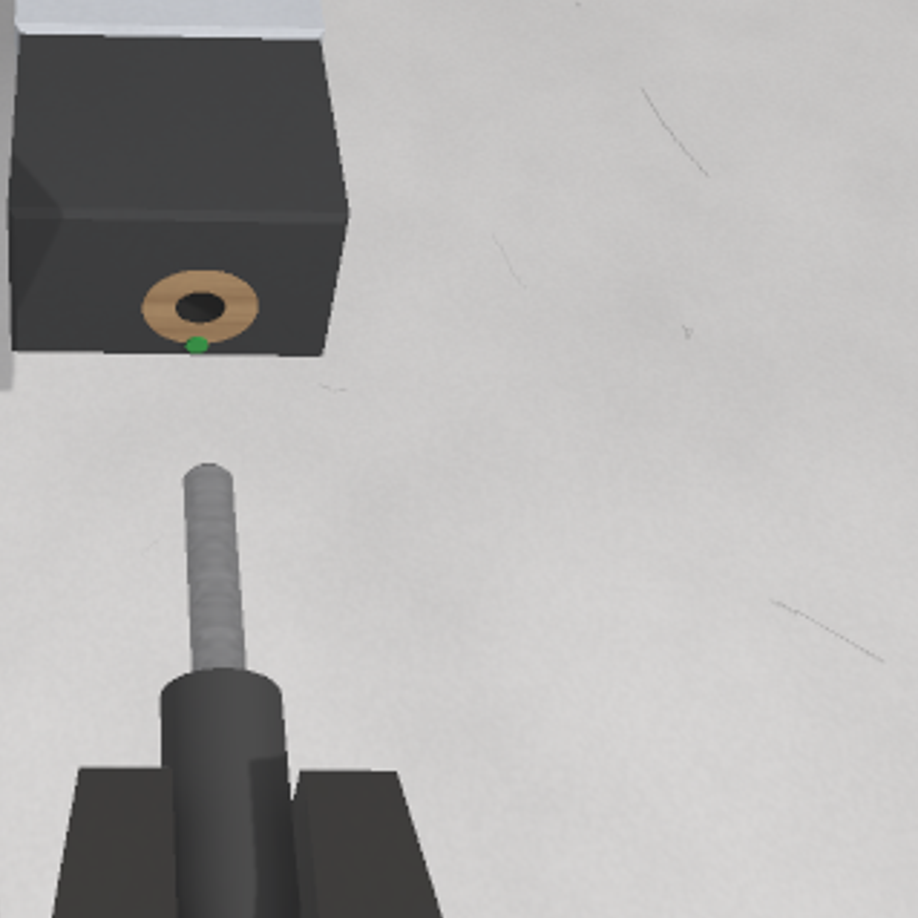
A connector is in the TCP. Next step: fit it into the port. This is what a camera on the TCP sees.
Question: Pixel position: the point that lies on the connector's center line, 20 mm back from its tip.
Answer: (222, 725)
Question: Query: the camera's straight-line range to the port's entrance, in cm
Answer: 13.5 cm
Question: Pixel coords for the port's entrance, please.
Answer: (200, 307)
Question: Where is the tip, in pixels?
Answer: (207, 472)
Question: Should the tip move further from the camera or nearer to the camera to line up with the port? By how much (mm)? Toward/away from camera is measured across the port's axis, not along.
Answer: 0.7 mm nearer
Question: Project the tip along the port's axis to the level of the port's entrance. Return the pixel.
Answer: (198, 312)
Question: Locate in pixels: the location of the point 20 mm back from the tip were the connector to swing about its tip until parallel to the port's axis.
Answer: (222, 725)
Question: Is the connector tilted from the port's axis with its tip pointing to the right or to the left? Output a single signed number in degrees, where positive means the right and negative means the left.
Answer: 0
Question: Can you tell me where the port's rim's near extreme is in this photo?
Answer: (199, 291)
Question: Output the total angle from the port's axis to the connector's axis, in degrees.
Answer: 0
